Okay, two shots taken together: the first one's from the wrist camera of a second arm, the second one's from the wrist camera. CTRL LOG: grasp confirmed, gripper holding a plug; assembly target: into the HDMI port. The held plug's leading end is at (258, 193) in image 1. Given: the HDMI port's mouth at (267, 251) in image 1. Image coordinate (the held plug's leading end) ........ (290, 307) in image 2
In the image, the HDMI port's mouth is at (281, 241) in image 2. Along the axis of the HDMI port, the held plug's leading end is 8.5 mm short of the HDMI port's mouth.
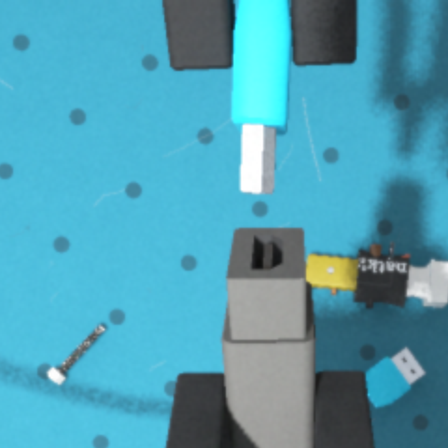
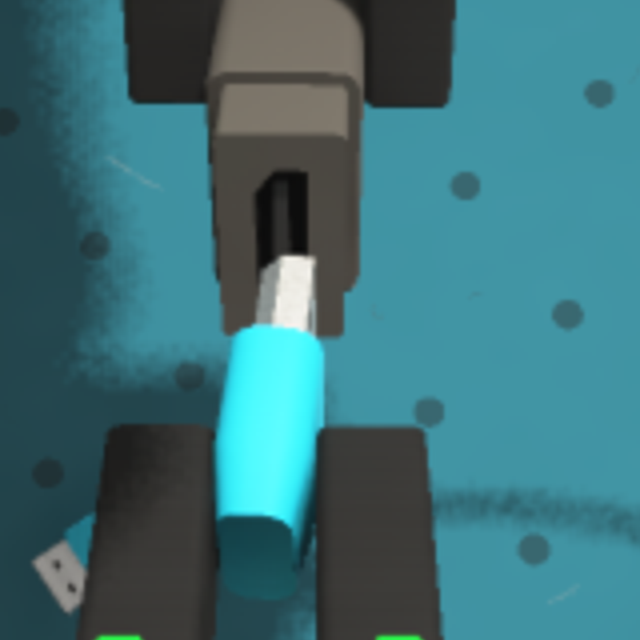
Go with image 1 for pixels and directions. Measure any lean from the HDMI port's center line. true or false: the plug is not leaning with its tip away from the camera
true
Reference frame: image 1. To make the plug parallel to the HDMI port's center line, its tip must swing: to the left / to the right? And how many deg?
Right, 5°
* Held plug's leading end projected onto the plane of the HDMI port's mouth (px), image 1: (260, 247)
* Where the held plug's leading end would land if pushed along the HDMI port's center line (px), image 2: (293, 257)
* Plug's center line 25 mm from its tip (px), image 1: (265, 4)
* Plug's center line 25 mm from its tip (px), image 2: (258, 546)
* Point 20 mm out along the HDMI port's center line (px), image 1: (262, 114)
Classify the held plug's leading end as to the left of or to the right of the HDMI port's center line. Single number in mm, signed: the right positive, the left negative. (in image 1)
-1.1
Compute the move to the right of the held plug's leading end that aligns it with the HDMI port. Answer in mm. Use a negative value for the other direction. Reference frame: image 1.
1.1
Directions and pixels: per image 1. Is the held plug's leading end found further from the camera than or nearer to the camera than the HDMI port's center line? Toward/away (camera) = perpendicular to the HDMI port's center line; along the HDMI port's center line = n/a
Further
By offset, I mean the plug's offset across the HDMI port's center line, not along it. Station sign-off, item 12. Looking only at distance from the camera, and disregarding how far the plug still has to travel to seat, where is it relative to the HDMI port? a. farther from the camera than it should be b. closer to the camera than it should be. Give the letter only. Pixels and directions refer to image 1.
a
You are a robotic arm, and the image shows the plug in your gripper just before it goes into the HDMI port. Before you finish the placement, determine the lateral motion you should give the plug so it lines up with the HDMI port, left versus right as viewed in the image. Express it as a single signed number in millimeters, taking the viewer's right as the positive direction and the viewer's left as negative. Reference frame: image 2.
-1.3 mm
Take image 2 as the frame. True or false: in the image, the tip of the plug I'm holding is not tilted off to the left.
True
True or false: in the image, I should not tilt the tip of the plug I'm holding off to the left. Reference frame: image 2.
False
